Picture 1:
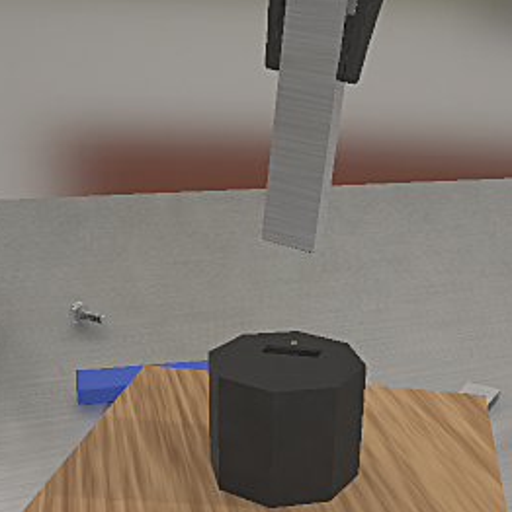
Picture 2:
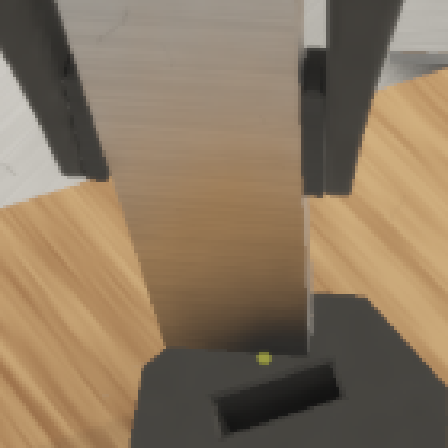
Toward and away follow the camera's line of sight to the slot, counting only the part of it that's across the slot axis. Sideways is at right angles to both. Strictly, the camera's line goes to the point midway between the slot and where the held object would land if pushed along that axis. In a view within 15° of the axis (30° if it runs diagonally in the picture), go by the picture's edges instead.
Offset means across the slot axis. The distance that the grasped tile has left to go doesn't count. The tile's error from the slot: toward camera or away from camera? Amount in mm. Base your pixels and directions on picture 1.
Toward camera, 1.2 mm.

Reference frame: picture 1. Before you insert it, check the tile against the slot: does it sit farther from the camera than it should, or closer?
Closer

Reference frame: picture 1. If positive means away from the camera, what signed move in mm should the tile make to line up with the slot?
+1.2 mm

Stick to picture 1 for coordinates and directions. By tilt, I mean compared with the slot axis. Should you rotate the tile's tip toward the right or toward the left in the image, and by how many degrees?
Toward the right, 5.1°

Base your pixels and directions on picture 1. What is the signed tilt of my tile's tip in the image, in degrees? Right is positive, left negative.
-5.1°

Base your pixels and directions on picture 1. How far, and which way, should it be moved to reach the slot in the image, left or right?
0.9 mm right
